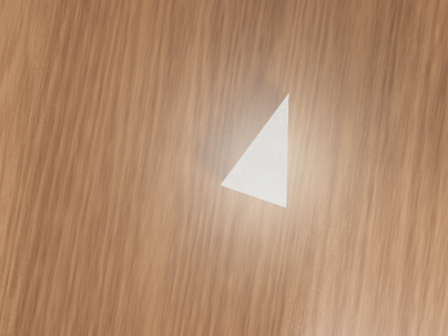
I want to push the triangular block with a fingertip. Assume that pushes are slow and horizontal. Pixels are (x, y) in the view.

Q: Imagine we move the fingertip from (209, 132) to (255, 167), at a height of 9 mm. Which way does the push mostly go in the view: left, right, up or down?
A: right

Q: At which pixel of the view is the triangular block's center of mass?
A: (265, 162)

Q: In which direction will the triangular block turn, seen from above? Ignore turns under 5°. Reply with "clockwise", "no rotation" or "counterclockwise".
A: counterclockwise
